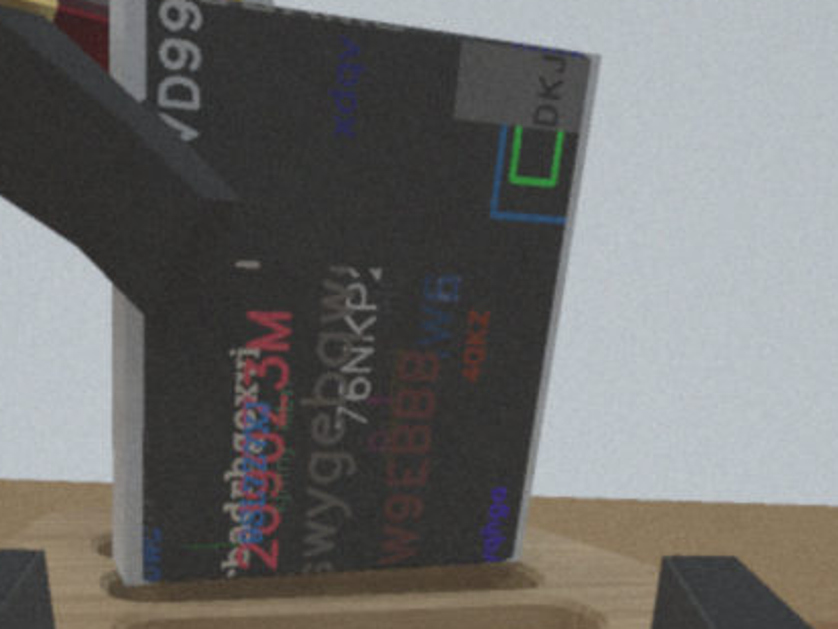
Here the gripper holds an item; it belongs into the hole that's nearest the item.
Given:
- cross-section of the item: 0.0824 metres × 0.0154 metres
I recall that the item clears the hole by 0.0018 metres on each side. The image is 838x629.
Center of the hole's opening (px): [333, 577]
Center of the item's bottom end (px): [328, 559]
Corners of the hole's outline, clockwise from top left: [104, 568], [511, 557], [553, 585], [112, 601]
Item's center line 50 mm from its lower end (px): [349, 299]
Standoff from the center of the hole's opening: 2 mm
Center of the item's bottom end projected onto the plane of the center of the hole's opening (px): [327, 569]
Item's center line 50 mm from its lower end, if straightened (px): [344, 297]
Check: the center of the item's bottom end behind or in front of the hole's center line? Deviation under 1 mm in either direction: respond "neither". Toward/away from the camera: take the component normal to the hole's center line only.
Behind
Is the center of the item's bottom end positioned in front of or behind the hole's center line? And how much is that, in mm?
Behind, 5 mm
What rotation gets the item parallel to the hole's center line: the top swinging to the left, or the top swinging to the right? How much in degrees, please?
Left, 1 degree
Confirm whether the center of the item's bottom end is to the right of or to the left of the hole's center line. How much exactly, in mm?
Left, 1 mm
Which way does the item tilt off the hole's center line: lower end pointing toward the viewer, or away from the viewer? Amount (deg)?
Away, 3 degrees
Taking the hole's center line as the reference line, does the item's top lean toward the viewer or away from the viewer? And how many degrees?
Toward, 3 degrees
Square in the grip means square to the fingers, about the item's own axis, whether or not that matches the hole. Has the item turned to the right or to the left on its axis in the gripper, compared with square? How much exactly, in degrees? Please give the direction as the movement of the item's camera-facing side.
Left, 29 degrees
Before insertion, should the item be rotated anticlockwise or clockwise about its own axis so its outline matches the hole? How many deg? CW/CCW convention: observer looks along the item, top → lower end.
Clockwise, 5 degrees
